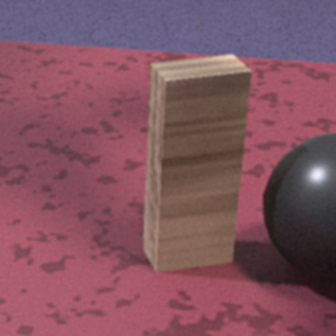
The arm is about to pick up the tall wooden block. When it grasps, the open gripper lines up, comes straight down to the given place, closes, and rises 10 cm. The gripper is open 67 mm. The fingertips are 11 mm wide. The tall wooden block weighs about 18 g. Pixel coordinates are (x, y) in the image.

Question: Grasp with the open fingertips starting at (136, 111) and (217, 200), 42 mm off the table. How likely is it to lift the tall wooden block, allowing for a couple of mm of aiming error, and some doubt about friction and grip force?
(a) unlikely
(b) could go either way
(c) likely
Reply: c
